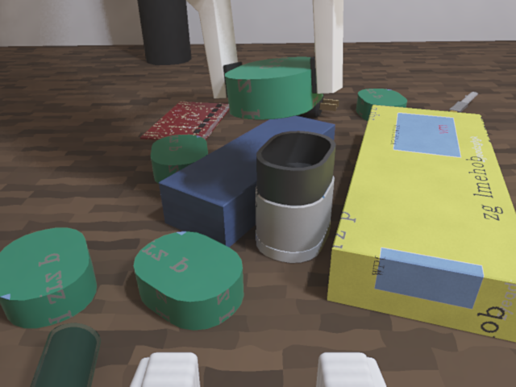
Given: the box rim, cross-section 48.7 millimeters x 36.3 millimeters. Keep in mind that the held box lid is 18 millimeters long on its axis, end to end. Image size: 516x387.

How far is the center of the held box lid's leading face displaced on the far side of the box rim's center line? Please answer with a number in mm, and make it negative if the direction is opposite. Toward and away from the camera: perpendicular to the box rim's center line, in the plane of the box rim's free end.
+3.2

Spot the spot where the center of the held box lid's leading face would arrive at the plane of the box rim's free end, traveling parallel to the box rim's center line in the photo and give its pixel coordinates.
[276, 145]

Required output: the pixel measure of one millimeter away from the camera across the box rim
0.8

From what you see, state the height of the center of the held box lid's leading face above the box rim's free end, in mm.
23.1 mm

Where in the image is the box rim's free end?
[296, 148]

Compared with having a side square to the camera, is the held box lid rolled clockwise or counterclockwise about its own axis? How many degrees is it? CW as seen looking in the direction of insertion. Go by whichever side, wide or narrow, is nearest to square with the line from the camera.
clockwise, 21 deg

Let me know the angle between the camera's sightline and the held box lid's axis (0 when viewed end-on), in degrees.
76 deg

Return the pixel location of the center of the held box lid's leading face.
[277, 103]

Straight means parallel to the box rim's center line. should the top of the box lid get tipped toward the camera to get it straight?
yes

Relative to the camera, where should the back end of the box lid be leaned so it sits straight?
Toward the camera

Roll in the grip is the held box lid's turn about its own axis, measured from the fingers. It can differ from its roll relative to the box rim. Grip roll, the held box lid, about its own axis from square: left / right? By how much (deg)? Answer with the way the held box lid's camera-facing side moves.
right, 1 deg

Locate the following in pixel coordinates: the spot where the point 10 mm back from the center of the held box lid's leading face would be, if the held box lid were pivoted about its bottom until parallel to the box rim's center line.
[277, 84]

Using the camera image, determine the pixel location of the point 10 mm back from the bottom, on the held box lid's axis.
[275, 83]

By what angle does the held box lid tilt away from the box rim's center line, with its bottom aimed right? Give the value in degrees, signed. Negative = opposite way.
+5

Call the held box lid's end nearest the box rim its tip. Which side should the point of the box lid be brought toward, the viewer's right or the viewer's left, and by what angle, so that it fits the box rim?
The viewer's left, 5°

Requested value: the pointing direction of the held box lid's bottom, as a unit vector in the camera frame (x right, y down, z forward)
[0.10, 0.89, 0.44]

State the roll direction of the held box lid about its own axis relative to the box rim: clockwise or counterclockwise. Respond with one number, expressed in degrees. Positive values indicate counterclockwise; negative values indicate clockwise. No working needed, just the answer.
+2
